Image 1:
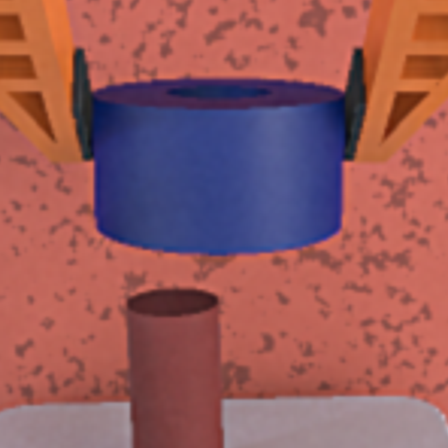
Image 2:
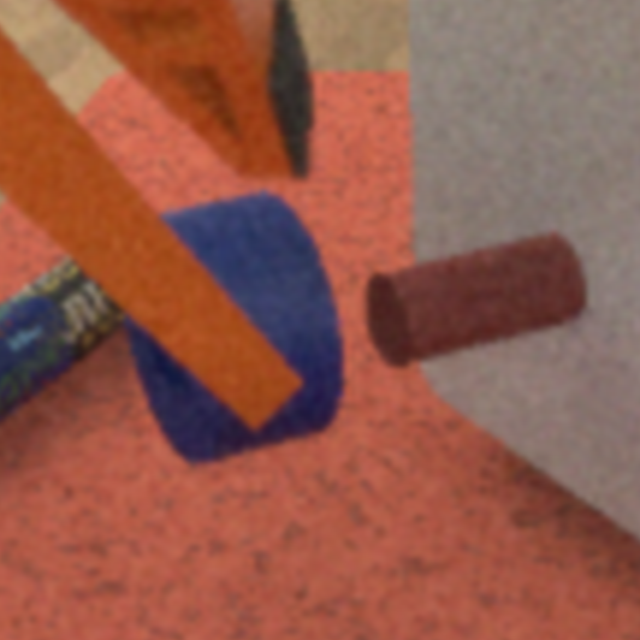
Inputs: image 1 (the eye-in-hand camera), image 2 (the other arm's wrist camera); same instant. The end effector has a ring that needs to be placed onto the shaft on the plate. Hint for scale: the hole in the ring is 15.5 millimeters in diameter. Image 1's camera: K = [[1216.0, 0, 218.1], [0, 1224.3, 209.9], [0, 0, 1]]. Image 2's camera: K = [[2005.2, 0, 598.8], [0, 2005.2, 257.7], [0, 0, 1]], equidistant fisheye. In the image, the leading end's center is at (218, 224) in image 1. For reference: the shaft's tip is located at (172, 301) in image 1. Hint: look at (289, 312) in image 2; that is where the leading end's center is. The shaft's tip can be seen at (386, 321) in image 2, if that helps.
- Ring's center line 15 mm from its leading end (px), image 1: (218, 123)
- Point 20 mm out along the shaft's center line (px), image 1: (167, 172)
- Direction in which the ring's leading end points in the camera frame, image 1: [0.00, 0.98, 0.22]
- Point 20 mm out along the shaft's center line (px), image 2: (265, 351)
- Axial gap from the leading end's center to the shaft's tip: 12 mm
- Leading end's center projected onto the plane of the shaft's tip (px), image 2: (362, 294)
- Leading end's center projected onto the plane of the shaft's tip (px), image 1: (220, 303)
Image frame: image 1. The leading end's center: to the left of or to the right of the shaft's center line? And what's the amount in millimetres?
Right, 7 mm
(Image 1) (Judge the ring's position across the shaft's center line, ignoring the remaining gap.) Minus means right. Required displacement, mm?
7 mm
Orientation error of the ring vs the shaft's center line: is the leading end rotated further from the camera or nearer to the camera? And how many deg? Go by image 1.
Nearer, 1.0 deg
